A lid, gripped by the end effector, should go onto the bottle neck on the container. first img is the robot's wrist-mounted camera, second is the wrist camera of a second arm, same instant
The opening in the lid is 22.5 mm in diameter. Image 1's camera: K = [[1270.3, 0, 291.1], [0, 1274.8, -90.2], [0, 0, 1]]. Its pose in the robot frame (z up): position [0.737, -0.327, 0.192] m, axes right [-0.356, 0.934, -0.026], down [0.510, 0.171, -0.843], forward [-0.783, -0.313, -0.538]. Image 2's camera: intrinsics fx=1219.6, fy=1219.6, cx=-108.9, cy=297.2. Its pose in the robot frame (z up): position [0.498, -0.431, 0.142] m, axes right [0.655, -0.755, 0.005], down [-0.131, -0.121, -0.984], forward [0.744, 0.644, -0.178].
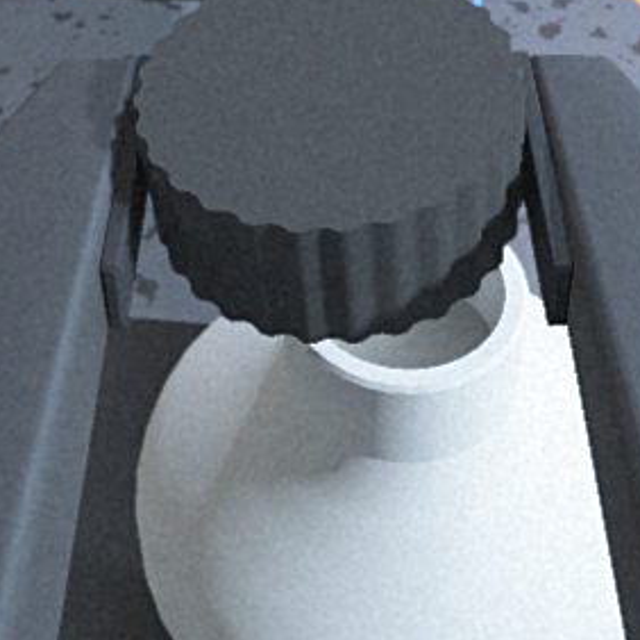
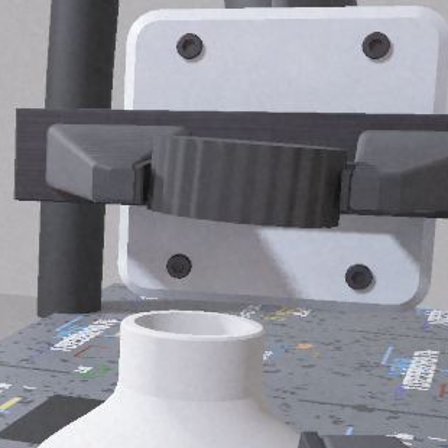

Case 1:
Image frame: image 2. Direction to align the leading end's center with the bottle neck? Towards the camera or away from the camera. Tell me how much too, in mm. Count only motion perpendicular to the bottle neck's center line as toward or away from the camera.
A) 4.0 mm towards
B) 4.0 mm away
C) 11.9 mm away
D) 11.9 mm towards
A
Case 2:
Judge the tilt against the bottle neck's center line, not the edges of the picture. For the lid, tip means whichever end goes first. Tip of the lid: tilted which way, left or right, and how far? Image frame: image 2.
3° to the left
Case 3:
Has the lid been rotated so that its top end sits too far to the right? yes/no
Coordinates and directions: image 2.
yes
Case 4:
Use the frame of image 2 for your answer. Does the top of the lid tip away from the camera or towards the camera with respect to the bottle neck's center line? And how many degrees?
Away, 2°
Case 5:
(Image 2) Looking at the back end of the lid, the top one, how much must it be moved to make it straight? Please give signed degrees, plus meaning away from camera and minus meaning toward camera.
-2°
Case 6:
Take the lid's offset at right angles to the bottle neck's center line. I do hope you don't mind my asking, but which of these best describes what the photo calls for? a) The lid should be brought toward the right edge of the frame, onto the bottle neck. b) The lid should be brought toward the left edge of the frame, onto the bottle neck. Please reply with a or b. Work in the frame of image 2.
b
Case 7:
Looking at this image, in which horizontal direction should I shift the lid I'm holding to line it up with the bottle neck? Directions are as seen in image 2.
To the left.
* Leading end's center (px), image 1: (337, 189)
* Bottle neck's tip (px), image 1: (404, 284)
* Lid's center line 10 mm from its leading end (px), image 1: (328, 92)
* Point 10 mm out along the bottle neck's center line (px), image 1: (406, 201)
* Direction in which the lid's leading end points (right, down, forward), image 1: [0.08, 0.82, 0.57]
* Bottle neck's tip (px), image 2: (192, 323)
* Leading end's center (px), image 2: (240, 216)
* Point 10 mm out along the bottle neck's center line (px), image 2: (195, 257)
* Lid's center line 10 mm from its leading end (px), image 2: (248, 149)
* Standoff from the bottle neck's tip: 16.0 mm
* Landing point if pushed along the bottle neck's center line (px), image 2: (234, 320)
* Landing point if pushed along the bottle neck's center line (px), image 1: (338, 329)
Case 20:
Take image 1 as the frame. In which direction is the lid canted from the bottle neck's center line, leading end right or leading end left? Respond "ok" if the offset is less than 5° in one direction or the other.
ok
